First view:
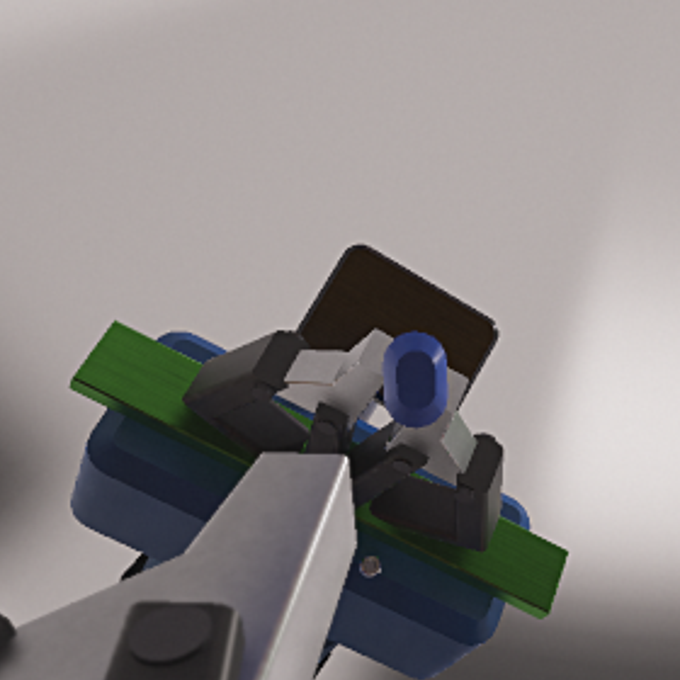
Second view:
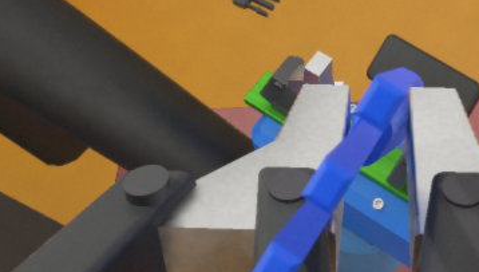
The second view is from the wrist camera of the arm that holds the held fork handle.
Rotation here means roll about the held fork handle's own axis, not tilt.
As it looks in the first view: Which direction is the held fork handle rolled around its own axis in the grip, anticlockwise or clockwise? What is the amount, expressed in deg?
anticlockwise, 31°
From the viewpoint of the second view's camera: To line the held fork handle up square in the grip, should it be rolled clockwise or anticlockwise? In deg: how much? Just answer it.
anticlockwise, 31°
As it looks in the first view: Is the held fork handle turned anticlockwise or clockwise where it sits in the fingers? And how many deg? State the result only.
anticlockwise, 31°
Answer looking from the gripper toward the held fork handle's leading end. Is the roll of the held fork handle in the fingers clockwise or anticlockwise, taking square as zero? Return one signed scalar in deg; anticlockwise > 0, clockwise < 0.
-31
